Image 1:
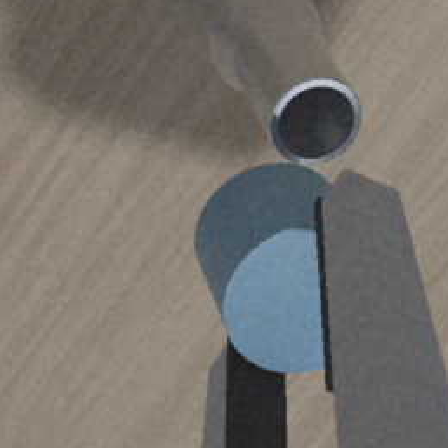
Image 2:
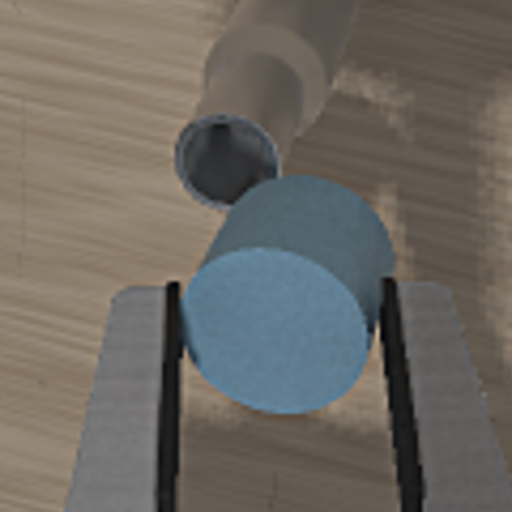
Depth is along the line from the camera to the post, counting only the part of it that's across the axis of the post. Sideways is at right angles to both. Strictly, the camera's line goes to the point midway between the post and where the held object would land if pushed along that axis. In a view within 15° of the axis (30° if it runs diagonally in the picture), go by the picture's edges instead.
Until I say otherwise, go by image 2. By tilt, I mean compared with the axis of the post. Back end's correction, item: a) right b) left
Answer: a

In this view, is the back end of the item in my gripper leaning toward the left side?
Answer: Yes

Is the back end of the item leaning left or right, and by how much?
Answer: Left, 3°

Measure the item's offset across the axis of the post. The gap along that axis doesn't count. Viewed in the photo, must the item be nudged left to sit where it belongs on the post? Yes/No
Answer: Yes

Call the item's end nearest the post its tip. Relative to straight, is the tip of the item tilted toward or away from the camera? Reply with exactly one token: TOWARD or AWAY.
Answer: TOWARD

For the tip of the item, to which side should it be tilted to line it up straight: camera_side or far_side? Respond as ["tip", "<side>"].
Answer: ["tip", "far_side"]
